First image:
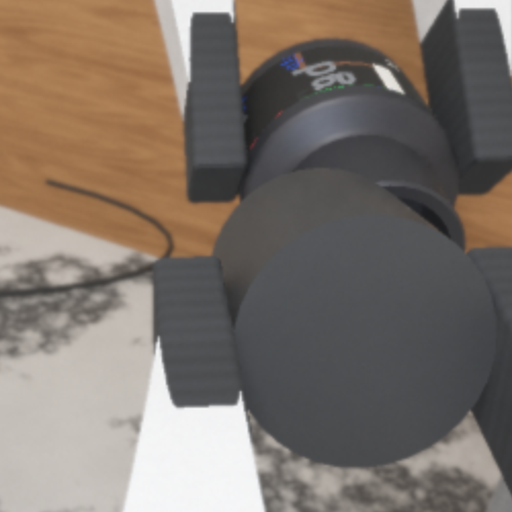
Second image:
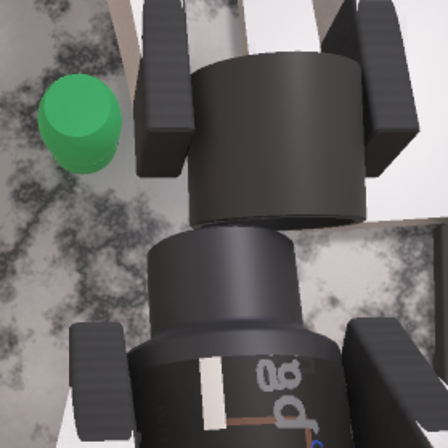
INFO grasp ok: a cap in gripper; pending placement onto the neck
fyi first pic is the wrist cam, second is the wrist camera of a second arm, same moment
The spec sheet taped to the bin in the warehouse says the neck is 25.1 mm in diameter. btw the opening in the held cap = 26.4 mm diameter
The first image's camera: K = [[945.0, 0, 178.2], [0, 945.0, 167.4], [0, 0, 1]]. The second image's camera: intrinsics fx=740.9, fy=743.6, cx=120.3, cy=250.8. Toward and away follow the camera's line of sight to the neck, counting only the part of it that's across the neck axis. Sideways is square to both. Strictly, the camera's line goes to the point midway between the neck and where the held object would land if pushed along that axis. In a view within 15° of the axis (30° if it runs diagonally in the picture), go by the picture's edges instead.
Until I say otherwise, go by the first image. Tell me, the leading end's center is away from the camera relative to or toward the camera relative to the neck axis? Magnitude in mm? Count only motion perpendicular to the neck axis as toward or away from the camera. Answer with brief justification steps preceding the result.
The first image: leading end at (316, 273), neck at (380, 258)
The second image: leading end at (276, 225), neck at (219, 251)
Let g be the gap along the axis, d the offset away from the first image's camera, and s the offset to the right in the first image
s ≈ -9.1 mm
In the first image it looks -1.5 mm out along the axis: 0.6 g + 0.8 d + 0.04 s = -1.5
In the second image it looks 3.7 mm out along the axis: 0.94 g - 0.27 d + 0.19 s = 3.7
Solving: g = 4.4 mm, d = -4.7 mm
Answer: 4.7 mm toward
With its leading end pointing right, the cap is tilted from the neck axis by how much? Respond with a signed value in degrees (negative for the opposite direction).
-7
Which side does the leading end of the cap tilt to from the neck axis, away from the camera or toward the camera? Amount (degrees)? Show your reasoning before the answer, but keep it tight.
If it were straight, the cap would be seen about 37° from end-on
It's seen about 22° from end-on
Its rear end leans 37 - 22 = 15° toward the camera, so its leading end points away from the camera
Answer: 15° away
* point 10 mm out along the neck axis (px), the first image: (399, 300)
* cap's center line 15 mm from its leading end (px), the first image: (342, 311)
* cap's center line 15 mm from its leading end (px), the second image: (273, 139)
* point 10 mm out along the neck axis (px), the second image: (214, 197)
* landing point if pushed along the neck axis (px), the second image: (278, 249)
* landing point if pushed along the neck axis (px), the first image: (310, 256)
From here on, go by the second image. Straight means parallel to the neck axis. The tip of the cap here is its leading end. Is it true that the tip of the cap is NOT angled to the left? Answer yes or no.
no
